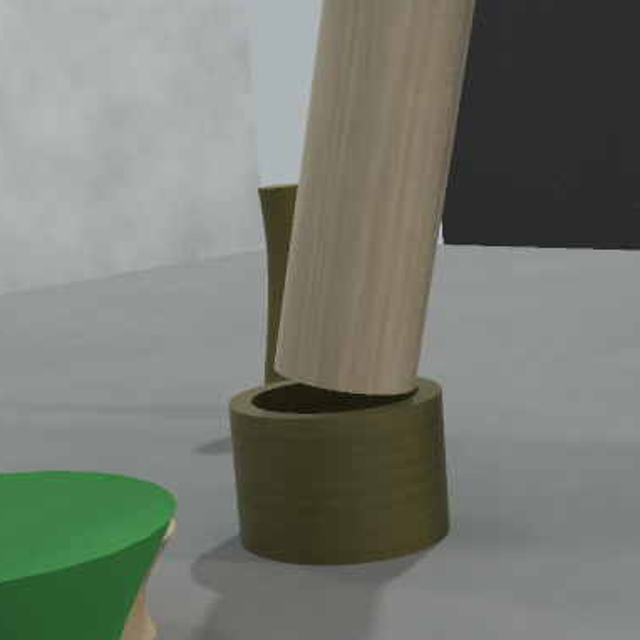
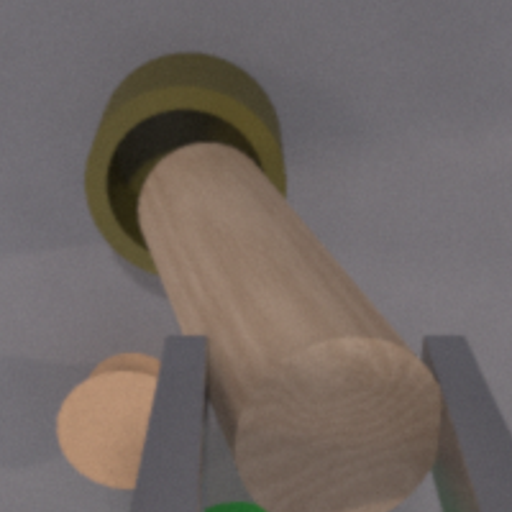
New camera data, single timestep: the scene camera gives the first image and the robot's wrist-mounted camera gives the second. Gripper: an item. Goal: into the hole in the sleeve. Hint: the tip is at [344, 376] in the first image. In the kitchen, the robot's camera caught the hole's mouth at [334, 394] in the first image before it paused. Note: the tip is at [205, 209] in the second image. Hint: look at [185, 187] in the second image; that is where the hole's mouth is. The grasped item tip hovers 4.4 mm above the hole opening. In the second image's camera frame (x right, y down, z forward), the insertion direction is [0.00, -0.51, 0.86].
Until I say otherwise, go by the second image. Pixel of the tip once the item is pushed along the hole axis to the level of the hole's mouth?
[205, 201]

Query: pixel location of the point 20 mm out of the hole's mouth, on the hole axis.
[181, 224]

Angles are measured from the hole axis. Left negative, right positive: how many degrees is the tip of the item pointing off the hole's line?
-11°

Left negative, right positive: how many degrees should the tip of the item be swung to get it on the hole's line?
11°

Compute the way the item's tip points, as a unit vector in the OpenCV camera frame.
[-0.20, -0.43, 0.88]

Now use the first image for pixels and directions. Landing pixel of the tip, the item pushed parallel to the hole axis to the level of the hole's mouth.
[346, 398]

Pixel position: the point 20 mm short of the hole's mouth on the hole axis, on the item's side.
[326, 293]

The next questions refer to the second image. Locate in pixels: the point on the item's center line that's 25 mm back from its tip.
[228, 248]

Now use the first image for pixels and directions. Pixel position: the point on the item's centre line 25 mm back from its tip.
[363, 247]

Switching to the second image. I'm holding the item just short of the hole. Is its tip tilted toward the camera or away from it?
Away from the camera.

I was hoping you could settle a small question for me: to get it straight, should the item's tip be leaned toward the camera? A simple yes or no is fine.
Yes

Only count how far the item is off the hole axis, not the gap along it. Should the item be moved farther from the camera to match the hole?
No

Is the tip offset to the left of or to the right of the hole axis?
Right

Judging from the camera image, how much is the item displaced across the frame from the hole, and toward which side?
4 mm toward the right

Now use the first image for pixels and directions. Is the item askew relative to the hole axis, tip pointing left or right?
Left
